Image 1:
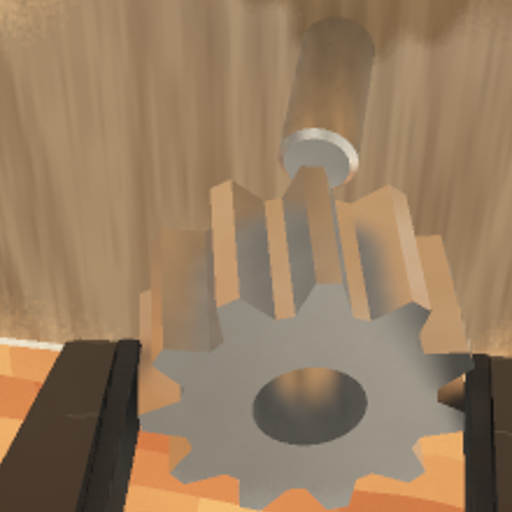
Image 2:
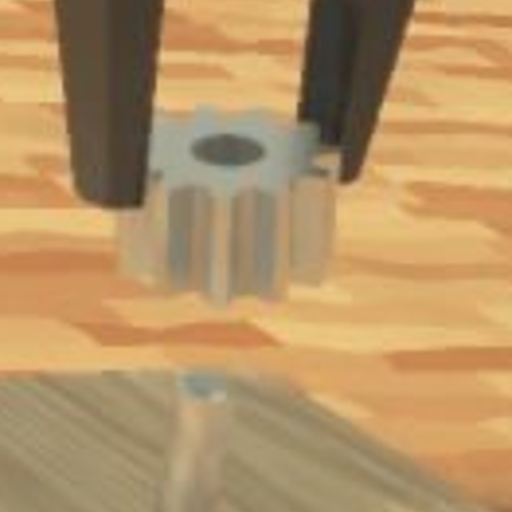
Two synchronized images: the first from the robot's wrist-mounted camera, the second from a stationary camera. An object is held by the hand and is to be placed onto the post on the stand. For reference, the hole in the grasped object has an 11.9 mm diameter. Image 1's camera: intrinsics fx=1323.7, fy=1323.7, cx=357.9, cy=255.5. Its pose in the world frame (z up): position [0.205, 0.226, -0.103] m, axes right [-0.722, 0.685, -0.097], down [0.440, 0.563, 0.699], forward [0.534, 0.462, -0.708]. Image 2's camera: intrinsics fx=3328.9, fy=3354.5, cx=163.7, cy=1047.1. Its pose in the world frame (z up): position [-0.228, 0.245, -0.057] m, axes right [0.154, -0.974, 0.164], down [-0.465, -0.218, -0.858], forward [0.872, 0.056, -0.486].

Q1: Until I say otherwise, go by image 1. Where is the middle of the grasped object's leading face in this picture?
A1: [296, 287]
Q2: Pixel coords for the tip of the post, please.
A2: [317, 164]
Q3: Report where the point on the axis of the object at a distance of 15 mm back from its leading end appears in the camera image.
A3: [307, 386]
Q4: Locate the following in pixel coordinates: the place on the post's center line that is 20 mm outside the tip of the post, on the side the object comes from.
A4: [295, 280]
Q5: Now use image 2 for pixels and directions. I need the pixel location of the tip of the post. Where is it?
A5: [207, 382]
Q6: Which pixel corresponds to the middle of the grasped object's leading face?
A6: [224, 258]
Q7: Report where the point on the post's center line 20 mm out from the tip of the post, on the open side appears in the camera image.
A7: [228, 261]
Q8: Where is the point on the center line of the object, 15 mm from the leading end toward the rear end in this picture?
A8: [227, 168]
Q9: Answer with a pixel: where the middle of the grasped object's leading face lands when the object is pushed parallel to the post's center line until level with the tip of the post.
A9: [202, 380]
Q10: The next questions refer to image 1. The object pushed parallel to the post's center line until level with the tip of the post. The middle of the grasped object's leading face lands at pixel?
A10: [317, 171]
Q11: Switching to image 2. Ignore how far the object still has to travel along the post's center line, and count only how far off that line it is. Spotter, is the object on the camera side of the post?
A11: No
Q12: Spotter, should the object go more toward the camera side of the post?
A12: Yes
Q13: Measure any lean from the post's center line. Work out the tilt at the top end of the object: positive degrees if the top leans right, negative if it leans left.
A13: -7.2°
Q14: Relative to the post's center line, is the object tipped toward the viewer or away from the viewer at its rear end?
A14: toward
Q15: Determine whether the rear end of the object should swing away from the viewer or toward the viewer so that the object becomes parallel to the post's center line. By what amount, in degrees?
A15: away, 10.1°
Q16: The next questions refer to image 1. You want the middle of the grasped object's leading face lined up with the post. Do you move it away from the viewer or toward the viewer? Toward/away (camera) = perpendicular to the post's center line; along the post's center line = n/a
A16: toward
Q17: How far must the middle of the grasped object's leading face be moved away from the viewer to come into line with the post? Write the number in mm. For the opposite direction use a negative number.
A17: -1
